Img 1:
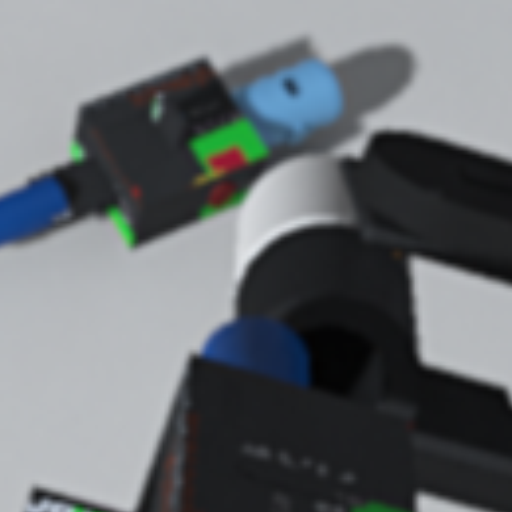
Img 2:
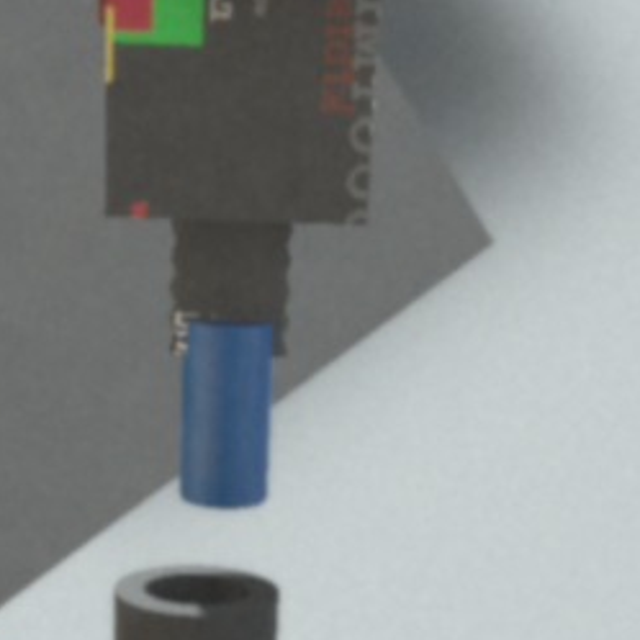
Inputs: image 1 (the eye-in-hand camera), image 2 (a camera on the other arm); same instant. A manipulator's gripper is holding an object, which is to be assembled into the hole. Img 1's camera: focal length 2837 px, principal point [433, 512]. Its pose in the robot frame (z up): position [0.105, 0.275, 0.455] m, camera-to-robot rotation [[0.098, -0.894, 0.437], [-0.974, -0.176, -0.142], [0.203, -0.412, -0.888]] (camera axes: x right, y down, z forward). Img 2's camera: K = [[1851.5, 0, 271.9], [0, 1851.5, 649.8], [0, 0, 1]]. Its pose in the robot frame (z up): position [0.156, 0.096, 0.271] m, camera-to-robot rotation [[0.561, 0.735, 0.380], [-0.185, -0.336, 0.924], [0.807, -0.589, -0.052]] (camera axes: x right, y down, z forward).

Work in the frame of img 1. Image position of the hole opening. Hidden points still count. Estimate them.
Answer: [327, 381]
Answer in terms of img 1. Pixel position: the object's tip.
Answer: [253, 364]
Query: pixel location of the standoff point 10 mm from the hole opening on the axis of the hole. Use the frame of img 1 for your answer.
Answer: [328, 437]
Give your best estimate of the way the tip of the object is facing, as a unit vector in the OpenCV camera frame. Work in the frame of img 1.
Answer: [-0.04, -0.46, 0.88]
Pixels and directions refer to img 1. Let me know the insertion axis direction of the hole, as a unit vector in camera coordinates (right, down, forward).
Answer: [-0.04, -0.46, 0.88]
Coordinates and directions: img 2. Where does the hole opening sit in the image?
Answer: [197, 588]
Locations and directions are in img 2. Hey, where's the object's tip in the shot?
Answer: [223, 498]
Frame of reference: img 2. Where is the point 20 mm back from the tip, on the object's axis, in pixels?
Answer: [230, 280]
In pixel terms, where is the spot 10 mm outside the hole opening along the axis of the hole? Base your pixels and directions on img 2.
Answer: [200, 481]
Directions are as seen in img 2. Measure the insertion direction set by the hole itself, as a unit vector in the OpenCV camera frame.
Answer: [-0.04, 0.94, 0.33]
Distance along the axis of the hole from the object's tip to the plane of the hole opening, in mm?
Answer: 7 mm
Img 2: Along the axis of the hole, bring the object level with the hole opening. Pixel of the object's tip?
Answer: [221, 567]
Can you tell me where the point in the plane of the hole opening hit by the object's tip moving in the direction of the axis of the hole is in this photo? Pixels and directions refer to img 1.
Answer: [254, 328]
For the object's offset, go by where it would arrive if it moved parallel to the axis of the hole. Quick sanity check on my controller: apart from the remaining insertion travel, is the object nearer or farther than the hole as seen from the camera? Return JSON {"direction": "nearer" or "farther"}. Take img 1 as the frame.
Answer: {"direction": "nearer"}
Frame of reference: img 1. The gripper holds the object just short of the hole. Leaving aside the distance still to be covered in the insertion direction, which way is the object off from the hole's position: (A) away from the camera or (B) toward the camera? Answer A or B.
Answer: B
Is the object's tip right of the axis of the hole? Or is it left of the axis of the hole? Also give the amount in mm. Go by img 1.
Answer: 6 mm left
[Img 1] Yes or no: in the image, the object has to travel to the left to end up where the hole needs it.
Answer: No
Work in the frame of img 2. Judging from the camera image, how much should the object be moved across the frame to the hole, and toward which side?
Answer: 2 mm toward the left
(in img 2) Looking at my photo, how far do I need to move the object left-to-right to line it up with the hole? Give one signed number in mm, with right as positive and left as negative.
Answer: -2 mm
